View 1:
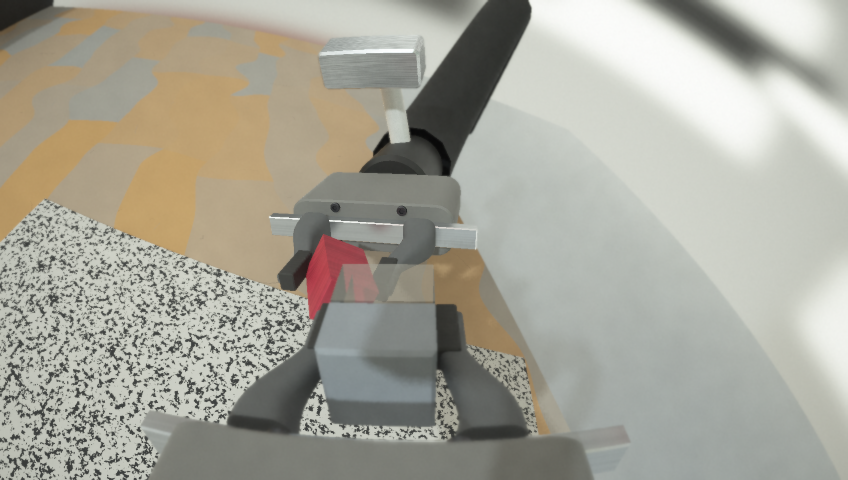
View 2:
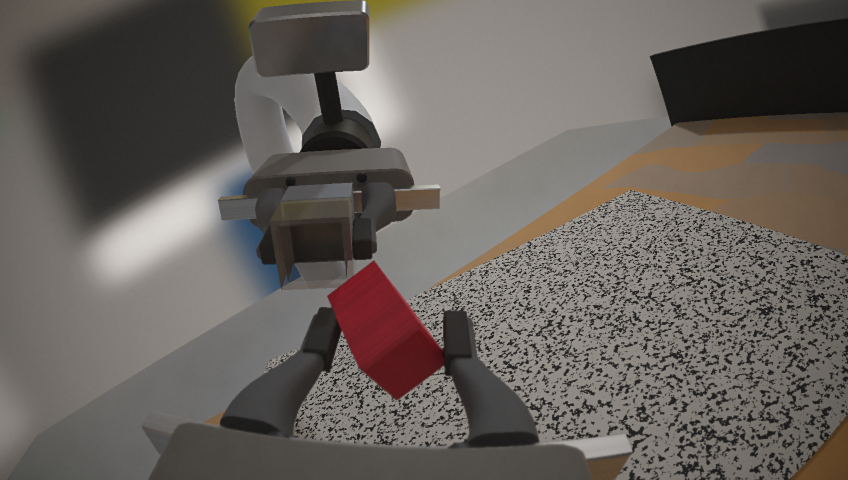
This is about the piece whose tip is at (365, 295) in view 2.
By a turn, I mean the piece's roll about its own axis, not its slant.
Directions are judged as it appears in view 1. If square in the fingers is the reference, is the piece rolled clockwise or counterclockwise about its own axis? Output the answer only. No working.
Clockwise
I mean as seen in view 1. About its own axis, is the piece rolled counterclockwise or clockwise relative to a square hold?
Clockwise
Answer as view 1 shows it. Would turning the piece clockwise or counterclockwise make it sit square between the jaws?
Counterclockwise
